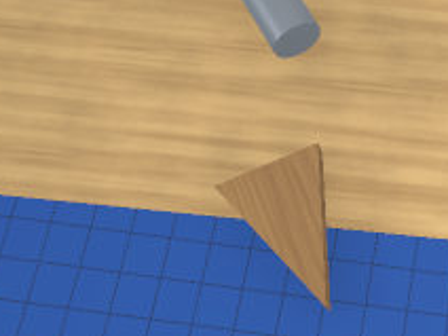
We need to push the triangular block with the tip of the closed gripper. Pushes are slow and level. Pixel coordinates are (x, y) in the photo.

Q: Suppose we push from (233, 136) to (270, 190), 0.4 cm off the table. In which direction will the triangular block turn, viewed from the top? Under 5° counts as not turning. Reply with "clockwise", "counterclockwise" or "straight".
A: straight
